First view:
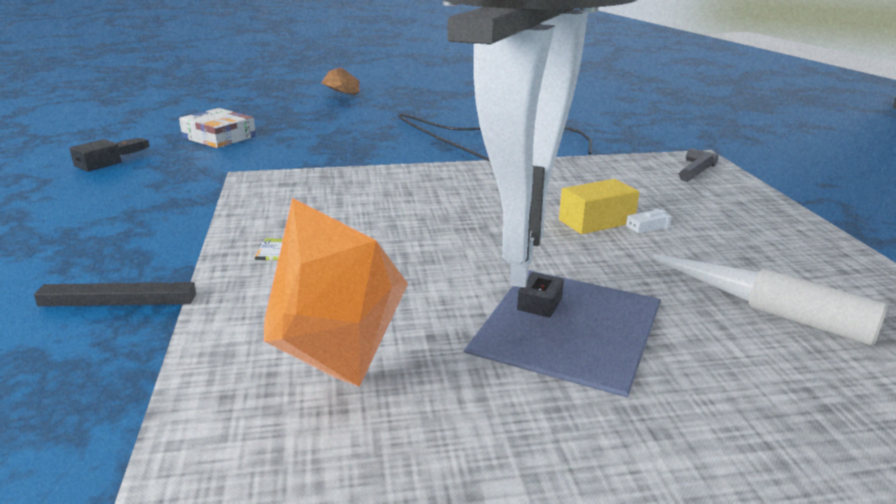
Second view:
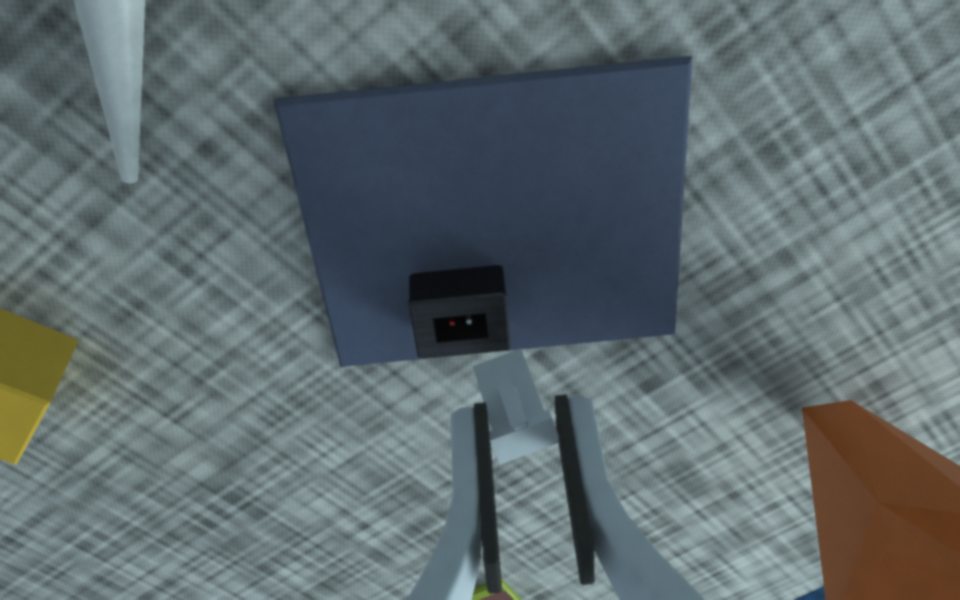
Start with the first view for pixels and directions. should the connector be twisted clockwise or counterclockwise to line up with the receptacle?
clockwise
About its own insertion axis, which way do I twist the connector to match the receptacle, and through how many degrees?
Clockwise, through 12 degrees.
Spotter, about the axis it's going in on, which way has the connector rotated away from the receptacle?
Counterclockwise
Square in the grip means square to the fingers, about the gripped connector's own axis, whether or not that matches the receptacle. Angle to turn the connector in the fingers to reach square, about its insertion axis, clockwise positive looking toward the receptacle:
+12°
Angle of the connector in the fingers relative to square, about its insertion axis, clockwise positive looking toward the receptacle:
-12°
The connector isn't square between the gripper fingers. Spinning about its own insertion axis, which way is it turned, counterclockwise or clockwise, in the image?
counterclockwise
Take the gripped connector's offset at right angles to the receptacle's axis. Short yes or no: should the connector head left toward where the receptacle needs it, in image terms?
No
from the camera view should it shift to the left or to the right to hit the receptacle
to the right
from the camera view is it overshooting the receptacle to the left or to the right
to the left
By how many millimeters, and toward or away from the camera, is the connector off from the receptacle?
4 mm toward the camera.
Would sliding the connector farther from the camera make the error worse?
No
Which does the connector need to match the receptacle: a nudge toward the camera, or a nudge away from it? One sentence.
It needs a nudge away from the camera.
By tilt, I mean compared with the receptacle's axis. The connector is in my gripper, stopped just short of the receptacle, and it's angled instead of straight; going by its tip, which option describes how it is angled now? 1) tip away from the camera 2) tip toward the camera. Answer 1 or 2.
1
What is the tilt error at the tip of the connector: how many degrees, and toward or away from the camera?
9° away from the camera
